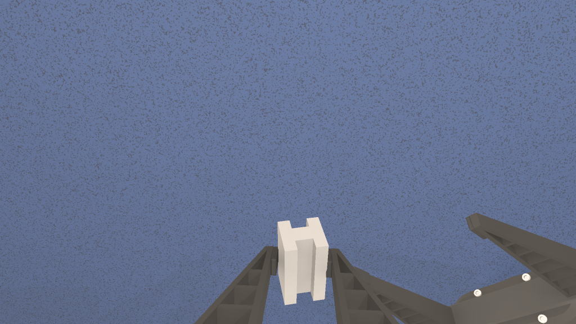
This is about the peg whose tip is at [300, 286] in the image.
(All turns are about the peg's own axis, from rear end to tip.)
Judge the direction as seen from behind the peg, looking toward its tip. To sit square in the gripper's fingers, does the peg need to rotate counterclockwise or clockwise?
Clockwise

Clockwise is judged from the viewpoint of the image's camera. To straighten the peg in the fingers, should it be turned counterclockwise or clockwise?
Clockwise
